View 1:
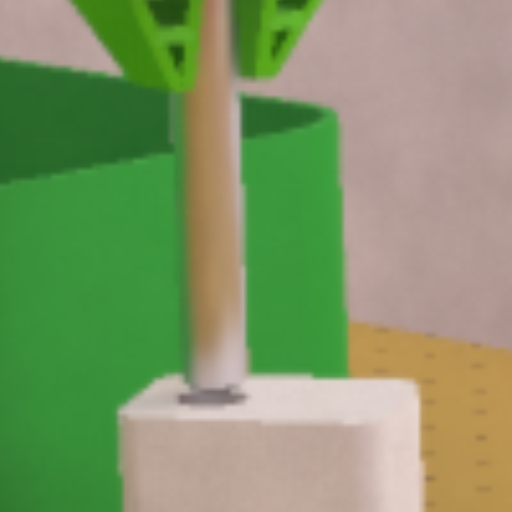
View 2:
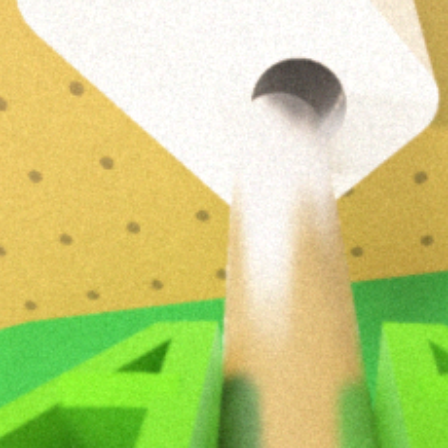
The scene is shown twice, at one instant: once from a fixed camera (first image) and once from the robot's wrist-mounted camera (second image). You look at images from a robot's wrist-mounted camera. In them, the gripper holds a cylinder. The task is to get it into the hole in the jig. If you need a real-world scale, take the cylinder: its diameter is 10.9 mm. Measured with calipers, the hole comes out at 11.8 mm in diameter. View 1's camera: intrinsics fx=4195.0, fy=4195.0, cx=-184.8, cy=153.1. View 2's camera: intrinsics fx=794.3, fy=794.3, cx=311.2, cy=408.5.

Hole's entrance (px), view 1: (211, 398)
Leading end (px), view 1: (214, 383)
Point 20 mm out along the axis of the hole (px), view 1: (206, 278)
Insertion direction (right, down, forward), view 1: [0.06, 0.98, 0.17]
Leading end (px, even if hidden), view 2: (279, 135)
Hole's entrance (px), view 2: (298, 105)
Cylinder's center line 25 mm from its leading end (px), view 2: (284, 228)
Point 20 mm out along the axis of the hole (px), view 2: (297, 191)
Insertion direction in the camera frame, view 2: [-0.01, -0.72, 0.70]
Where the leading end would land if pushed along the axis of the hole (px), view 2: (279, 129)
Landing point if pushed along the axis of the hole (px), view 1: (215, 392)

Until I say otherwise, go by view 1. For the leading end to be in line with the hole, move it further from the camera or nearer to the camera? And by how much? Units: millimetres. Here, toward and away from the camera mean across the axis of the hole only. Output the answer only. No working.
3.8 mm nearer

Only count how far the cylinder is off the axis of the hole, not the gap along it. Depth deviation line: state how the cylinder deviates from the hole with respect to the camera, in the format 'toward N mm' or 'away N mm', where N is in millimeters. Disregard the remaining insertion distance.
away 3.8 mm

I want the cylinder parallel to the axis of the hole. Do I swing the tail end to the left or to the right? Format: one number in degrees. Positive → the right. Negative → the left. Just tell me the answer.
-1

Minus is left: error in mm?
0.6 mm

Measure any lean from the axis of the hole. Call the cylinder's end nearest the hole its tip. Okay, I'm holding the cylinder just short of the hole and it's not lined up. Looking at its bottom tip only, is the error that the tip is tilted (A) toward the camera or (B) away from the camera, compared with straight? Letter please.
B

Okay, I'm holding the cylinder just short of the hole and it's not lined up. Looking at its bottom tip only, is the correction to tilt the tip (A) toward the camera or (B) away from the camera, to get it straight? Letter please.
A

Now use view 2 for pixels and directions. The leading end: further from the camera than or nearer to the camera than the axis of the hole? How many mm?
3.1 mm further

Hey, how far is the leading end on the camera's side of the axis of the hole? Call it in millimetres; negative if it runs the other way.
-3.1
